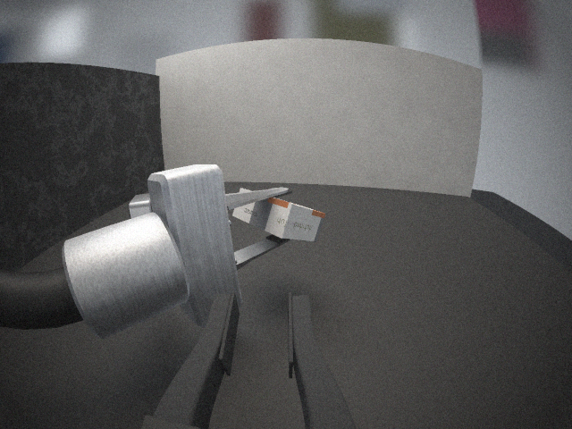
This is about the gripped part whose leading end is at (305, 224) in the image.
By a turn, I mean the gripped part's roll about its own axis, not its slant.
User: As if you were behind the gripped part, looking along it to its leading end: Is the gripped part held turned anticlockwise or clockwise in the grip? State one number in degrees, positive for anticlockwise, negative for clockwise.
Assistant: 24
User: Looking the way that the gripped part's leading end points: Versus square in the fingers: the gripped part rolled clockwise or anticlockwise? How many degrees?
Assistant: 24° anticlockwise
